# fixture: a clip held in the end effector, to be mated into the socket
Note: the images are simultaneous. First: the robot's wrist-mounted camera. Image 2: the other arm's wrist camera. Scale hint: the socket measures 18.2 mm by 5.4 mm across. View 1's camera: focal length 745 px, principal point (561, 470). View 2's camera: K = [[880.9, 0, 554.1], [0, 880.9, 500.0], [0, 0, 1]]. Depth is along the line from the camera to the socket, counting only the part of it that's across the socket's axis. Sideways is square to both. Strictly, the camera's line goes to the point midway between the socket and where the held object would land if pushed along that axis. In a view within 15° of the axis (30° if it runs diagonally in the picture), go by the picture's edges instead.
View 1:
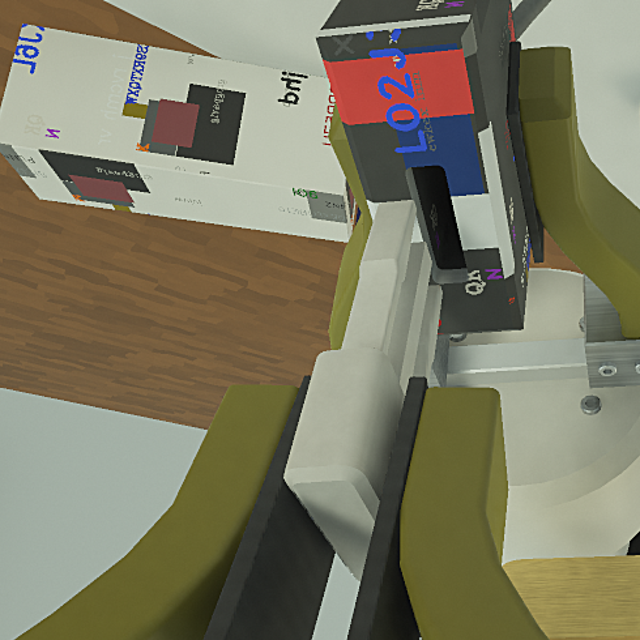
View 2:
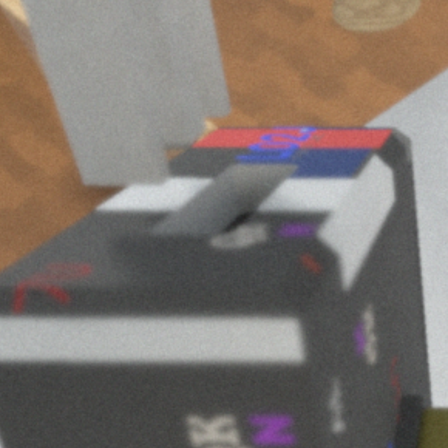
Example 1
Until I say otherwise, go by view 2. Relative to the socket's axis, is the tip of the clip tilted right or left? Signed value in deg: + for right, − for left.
1.6

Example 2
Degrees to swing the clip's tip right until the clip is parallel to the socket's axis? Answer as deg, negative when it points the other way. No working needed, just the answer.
-1.6

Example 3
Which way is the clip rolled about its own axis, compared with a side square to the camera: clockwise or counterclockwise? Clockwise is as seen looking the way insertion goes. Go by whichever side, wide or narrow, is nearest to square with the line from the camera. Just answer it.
Clockwise

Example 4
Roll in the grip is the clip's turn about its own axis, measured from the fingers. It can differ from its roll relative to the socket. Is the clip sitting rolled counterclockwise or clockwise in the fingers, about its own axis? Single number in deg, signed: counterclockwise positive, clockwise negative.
6.2

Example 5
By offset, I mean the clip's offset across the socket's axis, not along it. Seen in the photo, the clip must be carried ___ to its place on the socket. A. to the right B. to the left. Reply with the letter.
A

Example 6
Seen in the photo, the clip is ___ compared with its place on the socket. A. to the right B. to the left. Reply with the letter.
B

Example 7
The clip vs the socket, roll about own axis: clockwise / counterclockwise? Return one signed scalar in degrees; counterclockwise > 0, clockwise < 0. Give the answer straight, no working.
0.8

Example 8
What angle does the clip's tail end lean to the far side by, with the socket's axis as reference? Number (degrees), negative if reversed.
-5.1
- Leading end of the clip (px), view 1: (412, 251)
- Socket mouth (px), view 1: (438, 228)
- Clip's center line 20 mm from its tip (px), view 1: (391, 353)
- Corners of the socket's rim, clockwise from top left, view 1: (403, 168), (443, 164), (469, 281), (434, 284)
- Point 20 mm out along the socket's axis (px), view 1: (417, 314)
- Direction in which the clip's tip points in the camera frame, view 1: [0.01, -0.80, 0.59]
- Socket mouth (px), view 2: (232, 195)
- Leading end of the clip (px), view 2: (164, 143)
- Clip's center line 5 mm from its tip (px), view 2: (144, 63)
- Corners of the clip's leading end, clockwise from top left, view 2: (81, 184), (166, 109), (232, 110), (162, 185)
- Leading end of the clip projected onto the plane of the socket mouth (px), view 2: (177, 199)
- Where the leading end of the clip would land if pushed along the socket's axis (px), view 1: (416, 237)
